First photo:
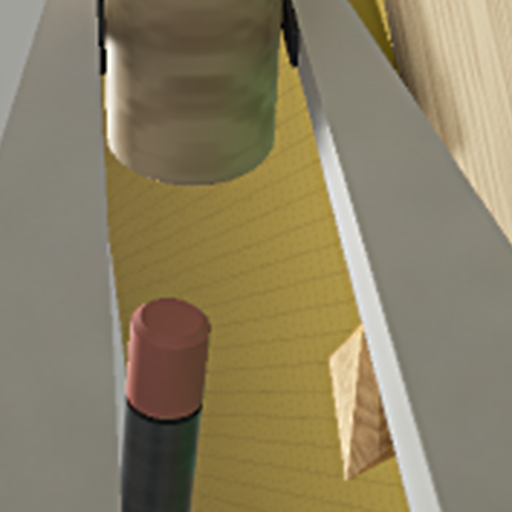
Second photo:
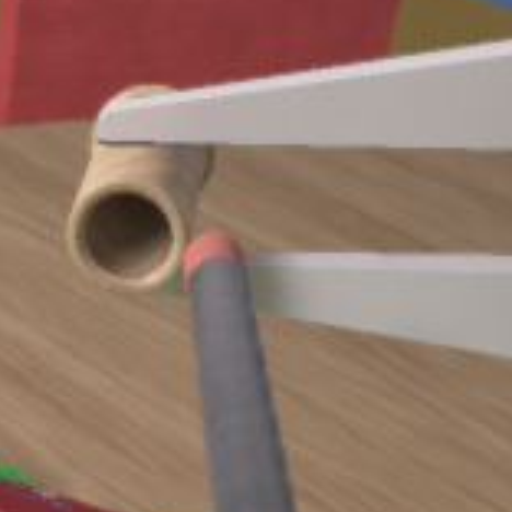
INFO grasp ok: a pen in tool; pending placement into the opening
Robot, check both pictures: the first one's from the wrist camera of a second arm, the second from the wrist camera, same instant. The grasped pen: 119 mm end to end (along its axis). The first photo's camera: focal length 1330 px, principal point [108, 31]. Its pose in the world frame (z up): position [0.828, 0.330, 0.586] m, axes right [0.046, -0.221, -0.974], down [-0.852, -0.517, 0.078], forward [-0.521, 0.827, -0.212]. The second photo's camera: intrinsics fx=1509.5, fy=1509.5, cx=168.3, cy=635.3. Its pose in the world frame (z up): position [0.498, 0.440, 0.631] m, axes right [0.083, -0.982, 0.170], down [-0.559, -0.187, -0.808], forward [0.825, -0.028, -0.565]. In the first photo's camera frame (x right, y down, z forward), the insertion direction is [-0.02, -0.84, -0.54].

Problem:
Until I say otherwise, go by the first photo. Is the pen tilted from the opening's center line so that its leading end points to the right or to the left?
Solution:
right
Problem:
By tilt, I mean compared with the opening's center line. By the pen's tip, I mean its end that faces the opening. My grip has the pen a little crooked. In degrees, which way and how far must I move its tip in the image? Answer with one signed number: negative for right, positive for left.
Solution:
4°
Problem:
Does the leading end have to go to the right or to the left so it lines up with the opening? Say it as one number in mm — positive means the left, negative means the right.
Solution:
-2
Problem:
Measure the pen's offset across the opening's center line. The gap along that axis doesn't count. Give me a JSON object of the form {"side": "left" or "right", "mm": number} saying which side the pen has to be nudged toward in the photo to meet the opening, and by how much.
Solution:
{"side": "right", "mm": 2}
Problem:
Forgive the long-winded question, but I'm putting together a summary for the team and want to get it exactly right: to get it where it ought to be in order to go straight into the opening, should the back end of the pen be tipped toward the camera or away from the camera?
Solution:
Away
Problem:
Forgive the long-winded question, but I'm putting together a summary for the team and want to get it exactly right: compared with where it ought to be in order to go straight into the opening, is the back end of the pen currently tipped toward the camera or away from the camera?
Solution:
Toward
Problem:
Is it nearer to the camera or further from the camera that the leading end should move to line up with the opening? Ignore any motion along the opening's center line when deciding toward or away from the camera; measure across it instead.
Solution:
further
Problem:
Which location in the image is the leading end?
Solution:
[171, 316]
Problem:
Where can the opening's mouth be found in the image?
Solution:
[190, 135]
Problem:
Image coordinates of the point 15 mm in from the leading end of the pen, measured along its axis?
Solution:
[162, 419]
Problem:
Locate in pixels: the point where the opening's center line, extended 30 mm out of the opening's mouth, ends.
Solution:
[188, 319]
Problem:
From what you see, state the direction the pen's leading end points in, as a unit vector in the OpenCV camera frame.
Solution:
[0.05, -0.91, -0.42]
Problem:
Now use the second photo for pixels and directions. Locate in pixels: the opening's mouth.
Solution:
[127, 239]
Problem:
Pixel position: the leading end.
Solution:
[213, 259]
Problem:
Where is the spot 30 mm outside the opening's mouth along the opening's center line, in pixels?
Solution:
[103, 323]
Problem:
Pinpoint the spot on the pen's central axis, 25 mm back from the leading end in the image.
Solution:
[223, 320]
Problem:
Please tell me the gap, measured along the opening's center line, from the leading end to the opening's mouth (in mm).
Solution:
15
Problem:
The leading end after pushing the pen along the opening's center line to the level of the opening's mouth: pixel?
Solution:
[220, 221]
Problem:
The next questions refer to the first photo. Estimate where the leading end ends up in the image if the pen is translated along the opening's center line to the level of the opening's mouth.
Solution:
[171, 219]
